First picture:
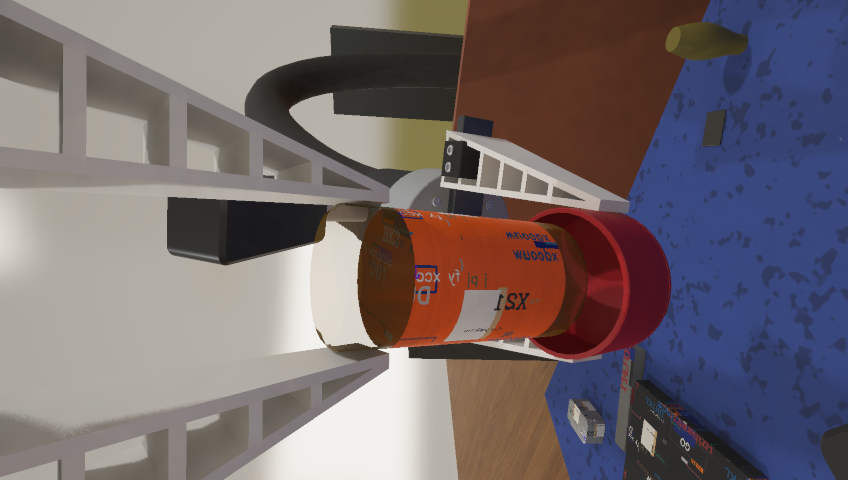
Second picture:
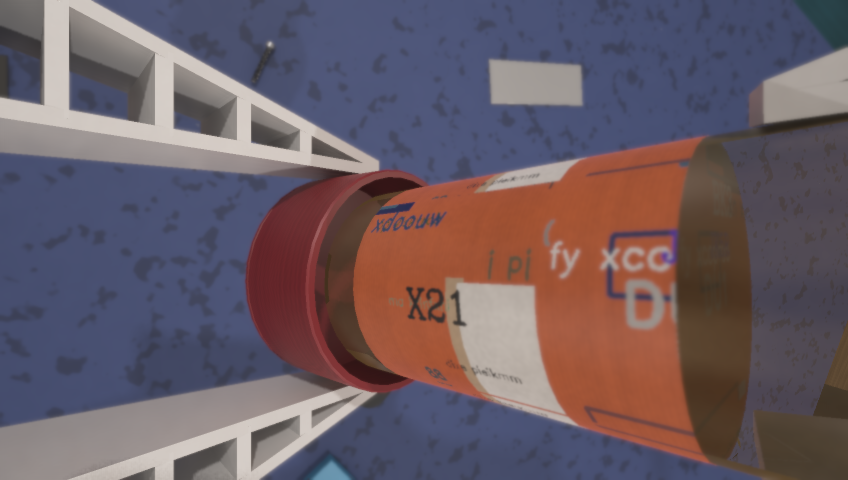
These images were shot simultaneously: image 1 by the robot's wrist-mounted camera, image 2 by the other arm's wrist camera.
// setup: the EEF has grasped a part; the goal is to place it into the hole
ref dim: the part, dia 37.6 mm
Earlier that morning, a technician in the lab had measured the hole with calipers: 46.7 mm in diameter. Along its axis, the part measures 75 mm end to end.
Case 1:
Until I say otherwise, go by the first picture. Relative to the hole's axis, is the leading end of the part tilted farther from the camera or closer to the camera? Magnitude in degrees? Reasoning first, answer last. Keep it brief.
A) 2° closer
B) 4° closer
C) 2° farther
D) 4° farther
If it were straight, the part would be seen about 41° from end-on
It's seen about 45° from end-on
Its rear end leans 45 - 41 = 4° farther from the camera, so its leading end points closer to the camera
Answer: B
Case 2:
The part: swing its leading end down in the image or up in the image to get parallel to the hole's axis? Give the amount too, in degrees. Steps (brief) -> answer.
Leading end at (545,279)
50 mm back along its center line: (415,277)
If it were straight, that would be at (421,288)
The difference has a component of 11.4 px up in the image
At about 3.63 px/mm, that's 11.4 / 3.63 = 3.1 mm
Its rear end leans asin(3.1 / 50) = 4° that way, so its leading end points down in the image
Answer: up, 4°
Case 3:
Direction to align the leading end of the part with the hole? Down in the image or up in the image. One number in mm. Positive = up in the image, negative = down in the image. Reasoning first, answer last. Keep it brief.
Leading end at (545,279), hole at (557,282)
Gap along the axis ≈ 1.7 mm
Pushed straight in, it lands at (549,279)
Its miss has a component of 4.3 px up in the image
Scale that way ≈ 3.0 px/mm
Offset = 4.3 / 3.0 = 1.4 mm
Answer: -1.4
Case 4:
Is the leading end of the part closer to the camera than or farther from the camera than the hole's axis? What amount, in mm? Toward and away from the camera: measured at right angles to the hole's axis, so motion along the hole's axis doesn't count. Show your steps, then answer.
The first picture: leading end at (545,279), hole at (557,282)
The second picture: leading end at (394,280), hole at (400,279)
Let g be the gap along the axis, d the offset away from the first picture's camera, and s the offset downward in the first picture
s ≈ -1.4 mm
In the first picture it looks 3.7 mm out along the axis: 0.63 g + 0.77 d + 0.01 s = 3.7
In the second picture it looks -1.3 mm out along the axis: 0.72 g - 0.62 d + 0.31 s = -1.3
Solving: g = 1.7 mm, d = 3.4 mm
Answer: farther, 3.4 mm
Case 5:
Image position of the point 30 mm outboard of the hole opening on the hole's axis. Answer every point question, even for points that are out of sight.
(490,288)
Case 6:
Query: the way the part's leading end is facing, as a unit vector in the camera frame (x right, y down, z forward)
[0.87, 0.06, 0.49]
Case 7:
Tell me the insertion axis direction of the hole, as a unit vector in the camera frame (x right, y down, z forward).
[0.83, 0.00, 0.55]
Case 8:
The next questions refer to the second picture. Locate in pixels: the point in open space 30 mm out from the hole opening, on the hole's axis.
(519,289)
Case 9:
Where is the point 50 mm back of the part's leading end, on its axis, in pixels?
(634,290)
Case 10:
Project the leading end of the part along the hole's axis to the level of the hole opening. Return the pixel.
(389,279)
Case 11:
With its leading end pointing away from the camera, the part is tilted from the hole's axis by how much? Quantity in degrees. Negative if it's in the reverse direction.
5
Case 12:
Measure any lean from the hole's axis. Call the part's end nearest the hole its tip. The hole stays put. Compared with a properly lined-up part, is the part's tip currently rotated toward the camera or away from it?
The tip is rotated 5° away from the camera.
